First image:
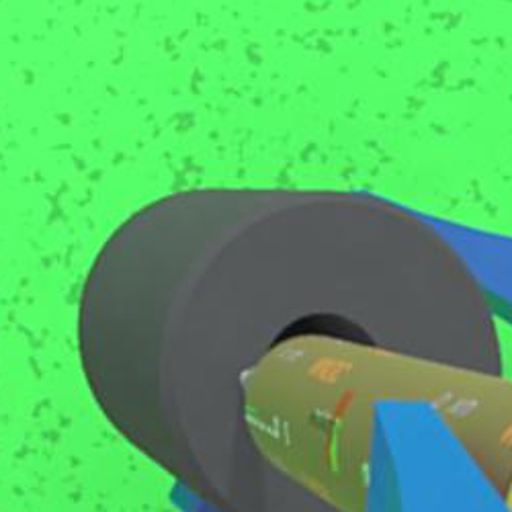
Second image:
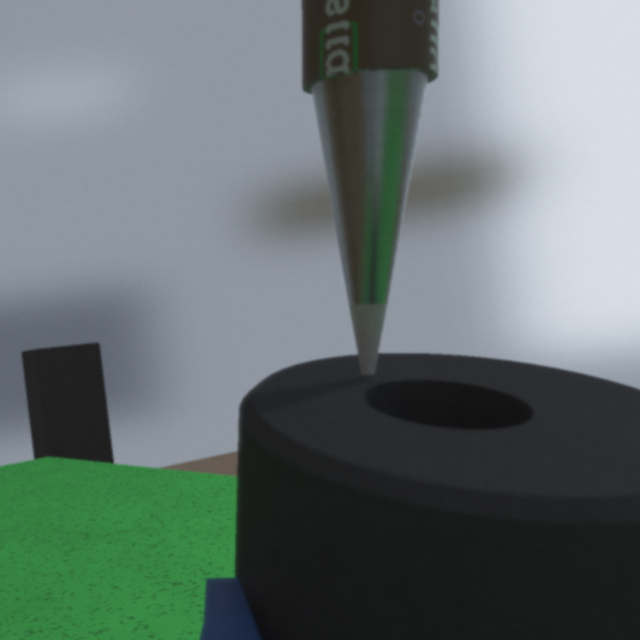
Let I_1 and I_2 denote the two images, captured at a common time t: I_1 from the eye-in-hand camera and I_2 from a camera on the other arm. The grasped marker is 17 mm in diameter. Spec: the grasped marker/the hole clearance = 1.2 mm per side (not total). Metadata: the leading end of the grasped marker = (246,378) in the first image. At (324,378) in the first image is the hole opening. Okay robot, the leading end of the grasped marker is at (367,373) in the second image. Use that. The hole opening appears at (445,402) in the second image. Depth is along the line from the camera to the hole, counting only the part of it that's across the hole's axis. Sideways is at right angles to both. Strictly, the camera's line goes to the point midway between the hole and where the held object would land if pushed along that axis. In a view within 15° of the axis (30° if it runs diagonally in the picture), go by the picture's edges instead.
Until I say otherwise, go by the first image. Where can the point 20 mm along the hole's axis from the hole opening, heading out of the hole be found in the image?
(383,400)
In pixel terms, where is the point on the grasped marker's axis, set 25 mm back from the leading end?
(288,396)
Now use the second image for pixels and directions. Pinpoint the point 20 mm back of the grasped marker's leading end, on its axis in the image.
(368,225)
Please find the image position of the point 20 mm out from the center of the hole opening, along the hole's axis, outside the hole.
(460,240)
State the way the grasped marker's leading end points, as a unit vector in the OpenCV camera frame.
[0.03, 0.99, 0.11]
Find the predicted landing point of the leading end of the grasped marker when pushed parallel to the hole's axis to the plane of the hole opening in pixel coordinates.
(367,378)
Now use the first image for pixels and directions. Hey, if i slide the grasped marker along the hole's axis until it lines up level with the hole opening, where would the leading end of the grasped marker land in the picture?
(244,377)
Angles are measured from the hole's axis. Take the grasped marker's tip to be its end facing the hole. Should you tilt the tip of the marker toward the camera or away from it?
toward
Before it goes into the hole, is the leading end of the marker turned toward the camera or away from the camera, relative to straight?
away
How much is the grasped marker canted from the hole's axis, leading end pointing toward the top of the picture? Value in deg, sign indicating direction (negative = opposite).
-0.2
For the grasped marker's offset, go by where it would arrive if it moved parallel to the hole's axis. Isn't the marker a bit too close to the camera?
Yes
